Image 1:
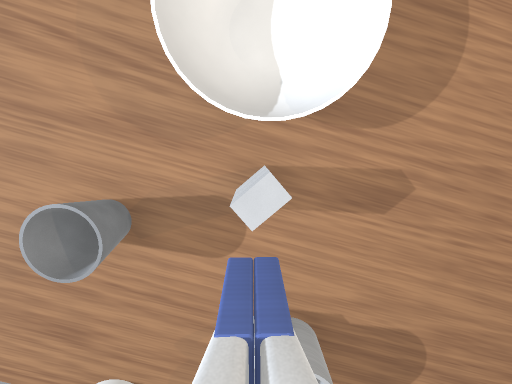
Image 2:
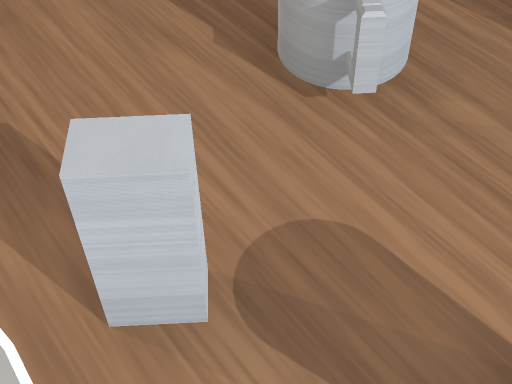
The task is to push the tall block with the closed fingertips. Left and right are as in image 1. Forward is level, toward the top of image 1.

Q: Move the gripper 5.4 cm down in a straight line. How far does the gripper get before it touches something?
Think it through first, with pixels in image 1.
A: Path of the gripper's tip: (253, 280) to (252, 237)
Height above the table: 19.0 cm to 13.6 cm
Nothing is in the way.
Answer: All the way
